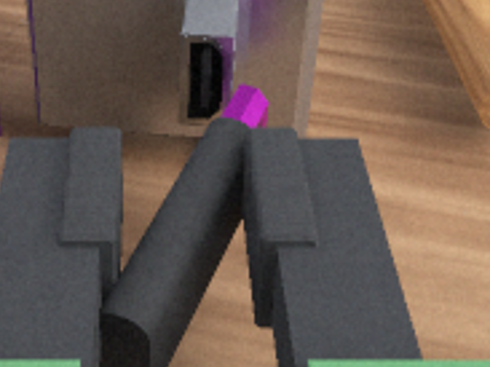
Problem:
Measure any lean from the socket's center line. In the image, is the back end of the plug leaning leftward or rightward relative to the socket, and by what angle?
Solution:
Leftward, 17°
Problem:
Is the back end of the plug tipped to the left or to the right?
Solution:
left
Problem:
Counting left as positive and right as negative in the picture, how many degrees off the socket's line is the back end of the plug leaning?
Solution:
17°
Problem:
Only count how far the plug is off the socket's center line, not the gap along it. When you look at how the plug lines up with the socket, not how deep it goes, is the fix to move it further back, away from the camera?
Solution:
No
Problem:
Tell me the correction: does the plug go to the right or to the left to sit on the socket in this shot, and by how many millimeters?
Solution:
To the left, 7.6 millimeters
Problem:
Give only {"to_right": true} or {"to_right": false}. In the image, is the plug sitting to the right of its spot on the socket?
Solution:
{"to_right": true}
